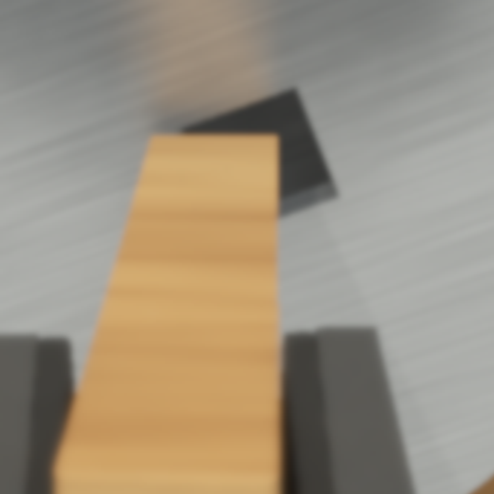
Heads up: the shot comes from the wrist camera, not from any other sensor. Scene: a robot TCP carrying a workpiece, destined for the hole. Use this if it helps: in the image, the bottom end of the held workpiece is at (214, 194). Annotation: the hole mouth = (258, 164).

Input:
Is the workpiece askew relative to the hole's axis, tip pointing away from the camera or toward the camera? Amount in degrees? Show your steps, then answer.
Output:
Tip at (214, 194)
50 mm back along its center line: (188, 407)
If it were straight, that would be at (224, 477)
The difference has a component of 69.3 px toward the camera
At about 11.21 px/mm, that's 69.3 / 11.21 = 6.2 mm
Its back end leans asin(6.2 / 50) = 7° that way, so its tip points away from the camera
Answer: 7° away
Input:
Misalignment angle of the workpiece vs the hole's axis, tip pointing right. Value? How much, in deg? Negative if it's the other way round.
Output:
3
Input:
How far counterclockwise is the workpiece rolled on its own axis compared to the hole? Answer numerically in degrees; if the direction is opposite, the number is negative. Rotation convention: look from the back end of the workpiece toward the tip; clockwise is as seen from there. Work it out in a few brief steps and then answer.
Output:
Across its tip, its midline runs from (157, 193) to (272, 195)
Matched to the hole, that would run from (161, 213) to (268, 175)
So it's rolled about 21° clockwise
Answer: -21
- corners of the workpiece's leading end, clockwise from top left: (156, 138), (272, 139), (272, 250), (158, 248)
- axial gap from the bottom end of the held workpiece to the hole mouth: 4.4 mm
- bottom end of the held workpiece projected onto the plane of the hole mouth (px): (214, 177)
